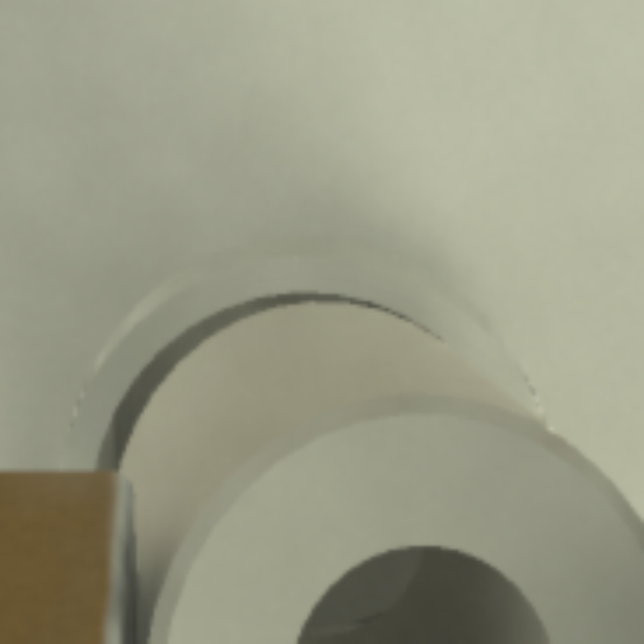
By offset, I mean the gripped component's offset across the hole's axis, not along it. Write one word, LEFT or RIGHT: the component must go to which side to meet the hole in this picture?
LEFT
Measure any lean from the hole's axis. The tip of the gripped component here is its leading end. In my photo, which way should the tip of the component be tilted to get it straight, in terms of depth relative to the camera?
Toward the camera
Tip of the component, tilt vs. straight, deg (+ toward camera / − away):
-5°
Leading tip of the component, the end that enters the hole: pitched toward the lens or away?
Away
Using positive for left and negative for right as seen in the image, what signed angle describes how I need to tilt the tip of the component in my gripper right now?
-7°
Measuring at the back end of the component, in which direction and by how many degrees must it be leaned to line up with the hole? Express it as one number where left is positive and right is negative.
+7°
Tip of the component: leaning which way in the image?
Left
